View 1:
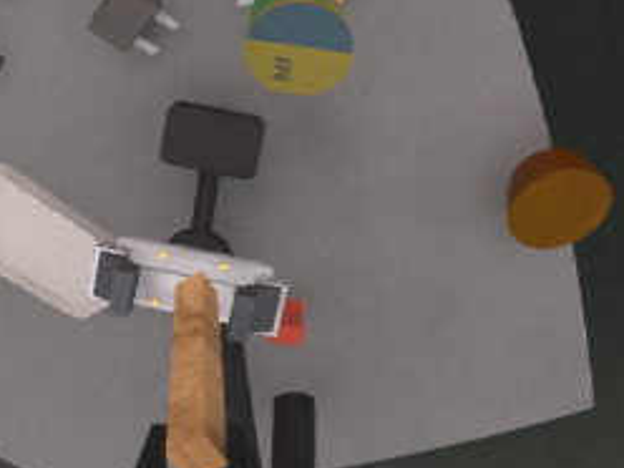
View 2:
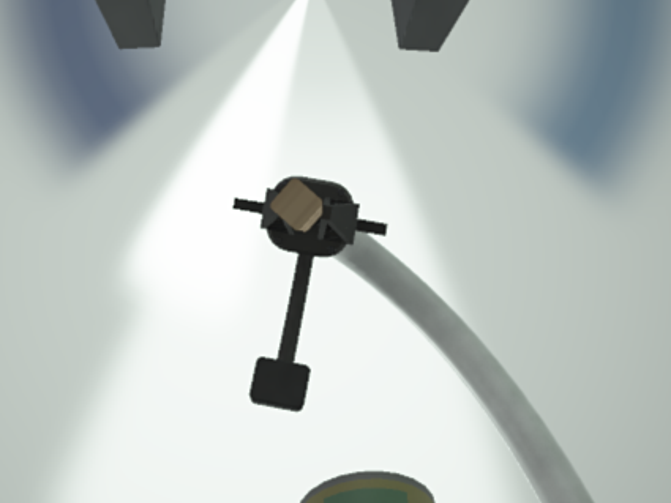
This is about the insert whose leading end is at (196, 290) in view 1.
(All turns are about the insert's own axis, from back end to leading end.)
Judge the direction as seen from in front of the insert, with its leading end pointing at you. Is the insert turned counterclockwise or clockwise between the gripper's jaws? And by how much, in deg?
Clockwise, 32°

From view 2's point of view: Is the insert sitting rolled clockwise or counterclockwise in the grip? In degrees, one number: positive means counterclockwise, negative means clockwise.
-32

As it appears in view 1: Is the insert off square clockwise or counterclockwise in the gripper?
Counterclockwise
